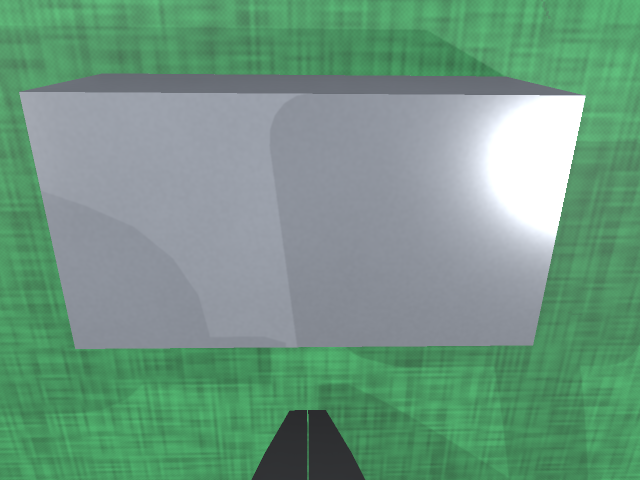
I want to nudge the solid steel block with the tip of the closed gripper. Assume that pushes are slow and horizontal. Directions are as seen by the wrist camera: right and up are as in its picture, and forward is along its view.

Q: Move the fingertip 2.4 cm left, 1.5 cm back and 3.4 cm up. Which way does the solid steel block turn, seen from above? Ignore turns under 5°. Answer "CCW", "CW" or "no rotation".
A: CW
